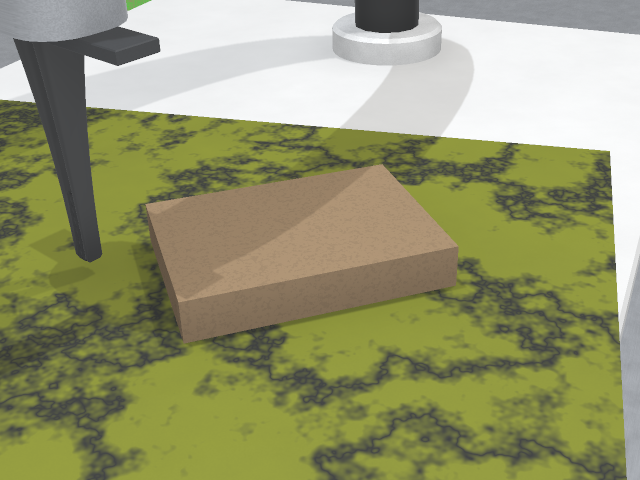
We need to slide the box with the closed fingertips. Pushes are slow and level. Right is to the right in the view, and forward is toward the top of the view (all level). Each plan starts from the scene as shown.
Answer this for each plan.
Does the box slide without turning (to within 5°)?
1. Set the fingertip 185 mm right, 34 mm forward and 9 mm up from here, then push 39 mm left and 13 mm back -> Yes.
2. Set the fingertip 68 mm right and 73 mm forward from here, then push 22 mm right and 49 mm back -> Yes.
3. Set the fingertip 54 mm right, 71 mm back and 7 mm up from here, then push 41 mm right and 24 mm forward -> Yes.
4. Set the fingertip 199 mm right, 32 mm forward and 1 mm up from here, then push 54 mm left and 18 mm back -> Yes.
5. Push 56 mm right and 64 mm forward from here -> No.
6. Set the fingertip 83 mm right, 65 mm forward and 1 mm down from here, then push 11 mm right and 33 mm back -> Yes.
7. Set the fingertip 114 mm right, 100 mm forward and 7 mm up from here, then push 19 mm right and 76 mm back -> No.
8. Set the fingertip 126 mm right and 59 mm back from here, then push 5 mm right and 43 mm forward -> No.
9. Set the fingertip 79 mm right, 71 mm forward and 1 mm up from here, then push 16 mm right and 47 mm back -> Yes.
